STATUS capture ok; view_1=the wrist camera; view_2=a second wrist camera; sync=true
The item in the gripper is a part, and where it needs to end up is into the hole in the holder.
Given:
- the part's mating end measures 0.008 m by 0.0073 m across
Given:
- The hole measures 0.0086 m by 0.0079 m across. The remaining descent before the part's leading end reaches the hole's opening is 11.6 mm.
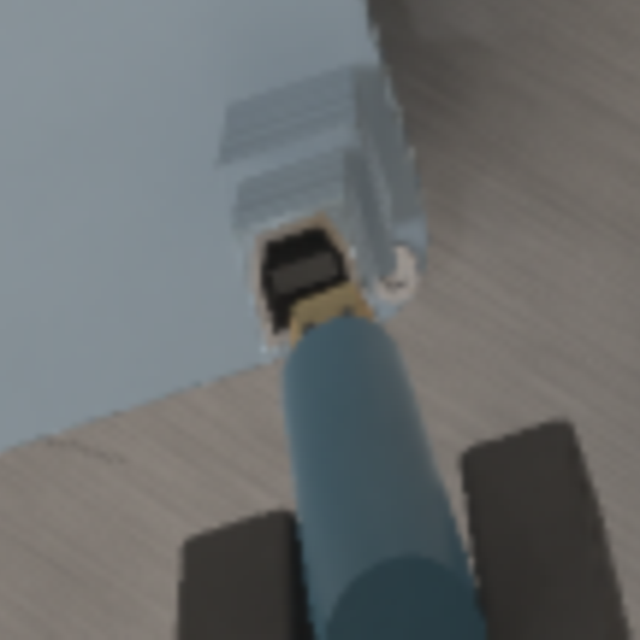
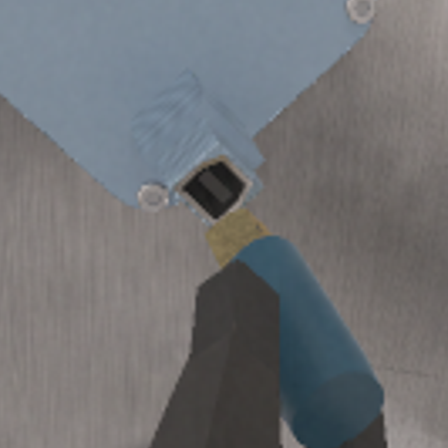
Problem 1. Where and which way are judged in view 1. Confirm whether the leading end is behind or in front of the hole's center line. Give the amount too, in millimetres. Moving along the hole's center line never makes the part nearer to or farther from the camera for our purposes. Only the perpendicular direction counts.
0 mm
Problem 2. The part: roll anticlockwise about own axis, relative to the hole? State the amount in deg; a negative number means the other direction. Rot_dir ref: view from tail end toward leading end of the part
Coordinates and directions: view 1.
1
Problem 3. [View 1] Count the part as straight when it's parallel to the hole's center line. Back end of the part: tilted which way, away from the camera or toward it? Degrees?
Toward the camera, 3°
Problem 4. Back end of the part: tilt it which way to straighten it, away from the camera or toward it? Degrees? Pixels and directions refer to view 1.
Away from the camera, 3°
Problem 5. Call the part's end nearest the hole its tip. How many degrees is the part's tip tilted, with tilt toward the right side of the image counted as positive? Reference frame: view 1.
-6°
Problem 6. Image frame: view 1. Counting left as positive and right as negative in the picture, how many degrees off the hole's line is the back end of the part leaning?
-6°
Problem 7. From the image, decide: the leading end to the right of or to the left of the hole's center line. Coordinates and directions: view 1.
right
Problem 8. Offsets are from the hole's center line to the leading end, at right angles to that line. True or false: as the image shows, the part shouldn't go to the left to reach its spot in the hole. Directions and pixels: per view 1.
False
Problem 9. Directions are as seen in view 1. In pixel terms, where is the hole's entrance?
x=304, y=276
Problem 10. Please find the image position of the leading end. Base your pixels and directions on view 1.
x=334, y=335
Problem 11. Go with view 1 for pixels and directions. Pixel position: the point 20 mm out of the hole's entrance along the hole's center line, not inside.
x=300, y=387
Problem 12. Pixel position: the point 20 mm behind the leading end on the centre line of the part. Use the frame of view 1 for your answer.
x=361, y=454
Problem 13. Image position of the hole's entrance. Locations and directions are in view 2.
x=216, y=188
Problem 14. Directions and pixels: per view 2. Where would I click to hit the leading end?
x=237, y=232
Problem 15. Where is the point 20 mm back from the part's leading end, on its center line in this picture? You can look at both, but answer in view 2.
x=276, y=301
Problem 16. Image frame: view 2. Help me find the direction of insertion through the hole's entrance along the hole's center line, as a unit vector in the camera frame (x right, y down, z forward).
[-0.25, -0.42, 0.87]
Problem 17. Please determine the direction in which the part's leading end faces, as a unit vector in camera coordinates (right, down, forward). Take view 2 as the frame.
[-0.33, -0.48, 0.81]
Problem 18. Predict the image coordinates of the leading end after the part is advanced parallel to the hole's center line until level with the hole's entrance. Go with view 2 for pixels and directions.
x=224, y=202
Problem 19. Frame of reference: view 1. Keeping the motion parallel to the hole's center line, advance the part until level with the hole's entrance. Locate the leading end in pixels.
x=333, y=275
